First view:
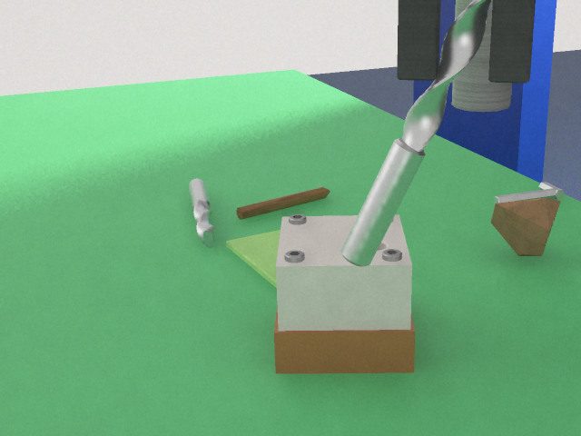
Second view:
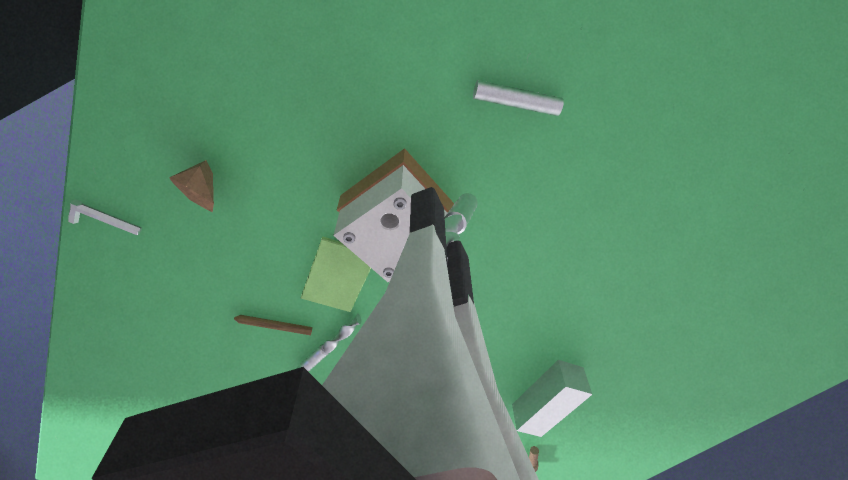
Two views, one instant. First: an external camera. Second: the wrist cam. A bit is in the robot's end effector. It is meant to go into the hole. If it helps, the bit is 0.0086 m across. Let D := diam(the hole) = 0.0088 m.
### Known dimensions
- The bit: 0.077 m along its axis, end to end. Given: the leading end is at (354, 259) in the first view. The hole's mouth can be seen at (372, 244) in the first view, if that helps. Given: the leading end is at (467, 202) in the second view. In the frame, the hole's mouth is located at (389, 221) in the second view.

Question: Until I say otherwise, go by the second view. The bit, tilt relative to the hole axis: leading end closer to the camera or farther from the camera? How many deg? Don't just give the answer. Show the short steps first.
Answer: Leading end at (467, 202)
30 mm back along its center line: (456, 220)
If it were straight, that would be at (473, 246)
The difference has a component of 21.9 px closer to the camera
At about 2.12 px/mm, that's 21.9 / 2.12 = 10.3 mm
Its back end leans asin(10.3 / 30) = 20° that way, so its leading end points farther from the camera
Answer: 20 degrees farther
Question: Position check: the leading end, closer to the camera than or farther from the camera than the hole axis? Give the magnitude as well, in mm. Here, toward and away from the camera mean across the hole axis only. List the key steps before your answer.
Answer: The second view: leading end at (467, 202), hole at (389, 221)
The first view: leading end at (354, 259), hole at (372, 244)
Let g be the gap along the axis, d the offset away from the second view's camera, and s the offset to the right in the second view
s ≈ 35.5 mm
In the second view it looks -11.8 mm out along the axis: 0.59 g + 0.8 d - 0.11 s = -11.8
In the first view it looks -4.1 mm out along the axis: 0.93 g + 0.21 d - 0.31 s = -4.1
Solving: g = 11.6 mm, d = -18.4 mm
Answer: 18.4 mm closer
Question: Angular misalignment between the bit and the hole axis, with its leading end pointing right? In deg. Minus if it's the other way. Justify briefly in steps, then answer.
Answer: Leading end at (467, 202)
30 mm back along its center line: (456, 220)
If it were straight, that would be at (473, 246)
The difference has a component of 18.3 px left
At about 2.67 px/mm, that's 18.3 / 2.67 = 6.9 mm
Its back end leans asin(6.9 / 30) = 13° that way, so its leading end points right
Answer: 13
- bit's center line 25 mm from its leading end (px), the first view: (394, 178)
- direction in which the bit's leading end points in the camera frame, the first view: [-0.39, 0.85, 0.36]
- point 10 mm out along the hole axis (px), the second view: (388, 234)
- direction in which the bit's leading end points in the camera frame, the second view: [0.23, -0.30, 0.93]
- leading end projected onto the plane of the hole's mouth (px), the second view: (465, 188)
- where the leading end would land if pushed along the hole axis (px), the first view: (354, 299)
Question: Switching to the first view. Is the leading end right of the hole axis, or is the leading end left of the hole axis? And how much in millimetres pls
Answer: 5.1 mm left
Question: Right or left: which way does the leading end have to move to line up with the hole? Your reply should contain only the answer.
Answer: right
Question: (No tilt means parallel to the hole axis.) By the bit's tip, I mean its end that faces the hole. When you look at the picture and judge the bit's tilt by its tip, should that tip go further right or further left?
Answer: The tip should go further right.
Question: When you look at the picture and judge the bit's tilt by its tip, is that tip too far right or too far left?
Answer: The tip is too far left.
